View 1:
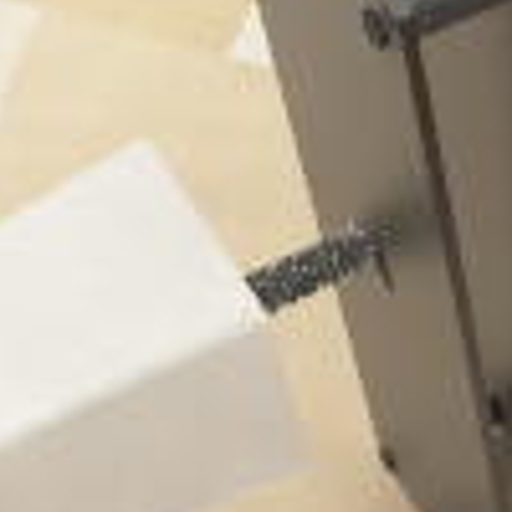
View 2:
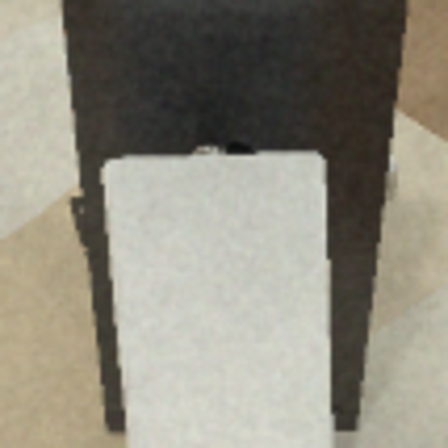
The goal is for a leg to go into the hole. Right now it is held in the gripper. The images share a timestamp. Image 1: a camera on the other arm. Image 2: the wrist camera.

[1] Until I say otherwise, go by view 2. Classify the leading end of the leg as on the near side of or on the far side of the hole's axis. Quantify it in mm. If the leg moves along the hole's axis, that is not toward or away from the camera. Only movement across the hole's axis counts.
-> Near side, 0.3 mm
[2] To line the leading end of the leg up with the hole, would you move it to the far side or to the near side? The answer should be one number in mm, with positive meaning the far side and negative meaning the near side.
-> 0.3
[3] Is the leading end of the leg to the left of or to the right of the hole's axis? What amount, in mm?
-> Left, 4.2 mm
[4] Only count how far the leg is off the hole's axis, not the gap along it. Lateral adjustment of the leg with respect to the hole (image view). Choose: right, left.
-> Right
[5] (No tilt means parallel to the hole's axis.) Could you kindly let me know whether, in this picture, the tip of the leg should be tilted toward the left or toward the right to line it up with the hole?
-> The tip should be tilted toward the right.
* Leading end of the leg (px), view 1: (364, 244)
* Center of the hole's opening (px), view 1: (381, 267)
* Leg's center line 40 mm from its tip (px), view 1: (62, 390)
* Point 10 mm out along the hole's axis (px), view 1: (307, 301)
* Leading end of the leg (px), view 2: (209, 158)
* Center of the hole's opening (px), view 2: (235, 158)
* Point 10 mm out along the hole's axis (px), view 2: (236, 201)
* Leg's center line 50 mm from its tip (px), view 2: (225, 400)
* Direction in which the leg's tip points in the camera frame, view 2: [-0.05, -0.79, 0.61]
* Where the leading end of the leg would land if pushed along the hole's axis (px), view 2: (209, 157)
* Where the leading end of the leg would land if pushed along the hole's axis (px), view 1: (366, 243)
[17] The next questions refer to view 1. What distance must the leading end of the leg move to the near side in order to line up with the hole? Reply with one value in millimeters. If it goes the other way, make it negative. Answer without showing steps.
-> 2.5
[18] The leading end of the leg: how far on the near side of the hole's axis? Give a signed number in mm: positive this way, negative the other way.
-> -2.5
